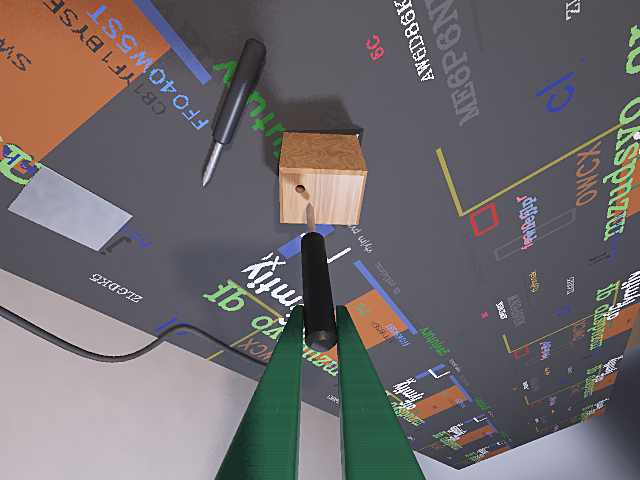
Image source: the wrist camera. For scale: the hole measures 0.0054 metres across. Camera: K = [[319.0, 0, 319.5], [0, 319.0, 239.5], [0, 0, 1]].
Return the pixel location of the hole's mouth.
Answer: (300, 189)
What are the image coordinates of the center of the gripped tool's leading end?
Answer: (309, 202)
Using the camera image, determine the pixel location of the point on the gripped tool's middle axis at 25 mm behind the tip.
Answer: (311, 228)
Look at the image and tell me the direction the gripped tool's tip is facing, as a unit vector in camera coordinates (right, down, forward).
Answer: [-0.07, -0.61, 0.79]
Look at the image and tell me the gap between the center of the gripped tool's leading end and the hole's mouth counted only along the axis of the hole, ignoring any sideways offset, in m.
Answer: 0.0017
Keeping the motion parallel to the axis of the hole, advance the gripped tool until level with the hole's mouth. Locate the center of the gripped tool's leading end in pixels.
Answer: (309, 201)
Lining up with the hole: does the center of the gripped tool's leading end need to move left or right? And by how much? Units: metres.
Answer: 0.0051 m left
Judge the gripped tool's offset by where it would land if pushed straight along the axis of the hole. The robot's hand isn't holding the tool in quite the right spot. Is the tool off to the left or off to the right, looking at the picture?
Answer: It's off to the right.
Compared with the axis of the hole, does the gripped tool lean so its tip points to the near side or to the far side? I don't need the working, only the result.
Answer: Far side
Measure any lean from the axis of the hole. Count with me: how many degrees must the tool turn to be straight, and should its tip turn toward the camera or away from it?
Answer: 3 degrees, toward the camera.
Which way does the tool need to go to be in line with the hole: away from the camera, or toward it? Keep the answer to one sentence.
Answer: It needs to go toward the camera.
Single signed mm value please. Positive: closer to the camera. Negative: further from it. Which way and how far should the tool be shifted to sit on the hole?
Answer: 7.7
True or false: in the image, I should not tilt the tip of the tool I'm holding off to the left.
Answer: True
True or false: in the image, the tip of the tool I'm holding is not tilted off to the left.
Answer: False
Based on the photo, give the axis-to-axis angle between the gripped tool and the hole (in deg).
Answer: 4
